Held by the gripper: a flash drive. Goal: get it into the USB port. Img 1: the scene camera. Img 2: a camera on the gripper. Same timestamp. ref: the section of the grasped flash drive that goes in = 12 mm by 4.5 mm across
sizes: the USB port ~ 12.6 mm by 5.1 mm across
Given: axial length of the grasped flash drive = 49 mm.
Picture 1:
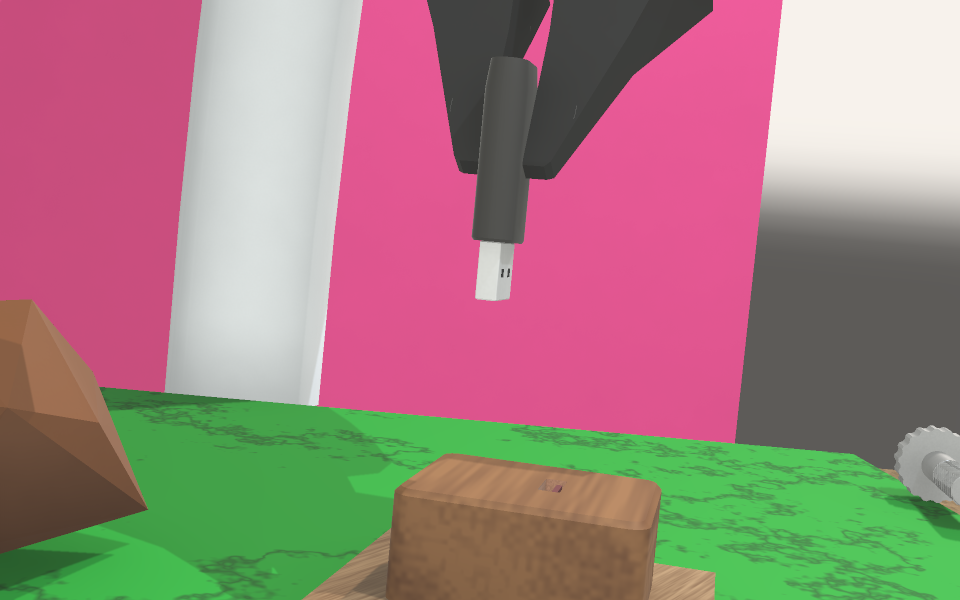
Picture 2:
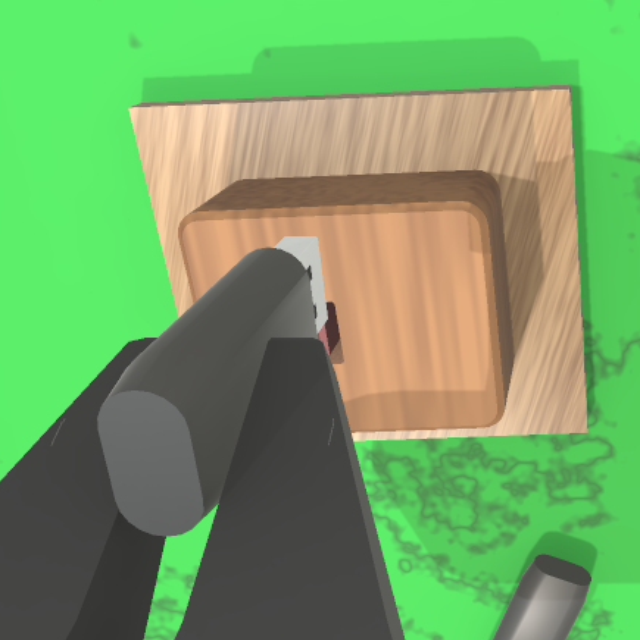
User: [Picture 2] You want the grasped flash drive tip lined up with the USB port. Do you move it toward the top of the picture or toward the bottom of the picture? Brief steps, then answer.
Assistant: Leading end at (306, 278), USB port at (326, 333)
Gap along the axis ≈ 43.1 mm
Pushed straight in, it lands at (375, 195)
Its miss has a component of 138.6 px toward the top of the picture
Scale that way ≈ 5.24 px/mm
Offset = 138.6 / 5.24 = 26.5 mm
=> Down

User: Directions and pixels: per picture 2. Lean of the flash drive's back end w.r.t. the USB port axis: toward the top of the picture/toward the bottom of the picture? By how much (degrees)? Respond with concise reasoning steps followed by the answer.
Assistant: Leading end at (306, 278)
30 mm back along its center line: (227, 374)
If it were straight, that would be at (227, 374)
The difference has a component of 0.0 px toward the bottom of the picture
At about 8.63 px/mm, that's 0.0 / 8.63 = 0.0 mm
Its back end leans asin(0.0 / 30) = 0° that way
=> 0°

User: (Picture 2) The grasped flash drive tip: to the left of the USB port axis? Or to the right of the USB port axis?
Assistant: Right

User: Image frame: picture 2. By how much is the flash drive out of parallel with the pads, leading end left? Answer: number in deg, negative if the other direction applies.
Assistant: 0
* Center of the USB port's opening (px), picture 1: (552, 485)
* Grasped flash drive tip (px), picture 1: (492, 299)
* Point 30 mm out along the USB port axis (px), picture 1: (565, 357)
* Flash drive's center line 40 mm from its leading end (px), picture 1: (510, 106)
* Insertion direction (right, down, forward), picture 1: [-0.09, 0.99, 0.06]
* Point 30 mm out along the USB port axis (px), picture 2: (276, 407)
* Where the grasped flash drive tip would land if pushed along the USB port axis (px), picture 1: (473, 502)

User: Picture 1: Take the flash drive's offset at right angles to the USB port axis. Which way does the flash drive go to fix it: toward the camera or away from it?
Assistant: Away from the camera, 23.4 mm.

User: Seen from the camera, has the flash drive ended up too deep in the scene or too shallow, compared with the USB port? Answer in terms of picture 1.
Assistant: Too shallow

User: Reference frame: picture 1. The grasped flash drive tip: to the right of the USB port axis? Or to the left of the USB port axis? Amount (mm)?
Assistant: Left, 17.1 mm

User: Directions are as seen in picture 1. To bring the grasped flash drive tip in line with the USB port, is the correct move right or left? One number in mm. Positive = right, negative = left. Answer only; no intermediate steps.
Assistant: 17.1
